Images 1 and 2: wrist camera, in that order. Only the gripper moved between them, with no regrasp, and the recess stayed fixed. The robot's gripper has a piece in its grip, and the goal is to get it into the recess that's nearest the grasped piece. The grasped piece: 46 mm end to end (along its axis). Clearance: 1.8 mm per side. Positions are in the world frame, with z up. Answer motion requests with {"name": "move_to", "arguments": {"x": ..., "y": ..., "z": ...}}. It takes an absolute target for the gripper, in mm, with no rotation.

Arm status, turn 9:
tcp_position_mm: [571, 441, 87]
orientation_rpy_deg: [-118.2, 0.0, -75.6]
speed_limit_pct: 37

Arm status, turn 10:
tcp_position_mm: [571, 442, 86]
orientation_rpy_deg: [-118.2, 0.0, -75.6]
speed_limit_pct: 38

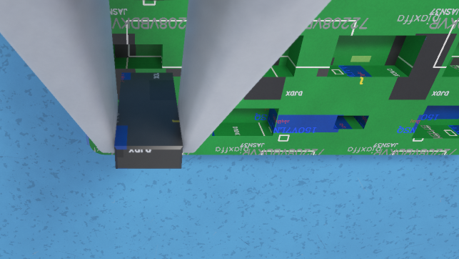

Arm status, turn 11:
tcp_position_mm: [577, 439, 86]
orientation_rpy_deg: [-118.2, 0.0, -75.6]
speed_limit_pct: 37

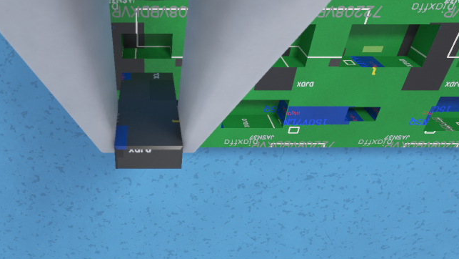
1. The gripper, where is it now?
[577, 439, 86]
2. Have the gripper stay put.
{"name": "move_to", "arguments": {"x": 577, "y": 439, "z": 86}}
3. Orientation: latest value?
[-118.2, 0.0, -75.6]
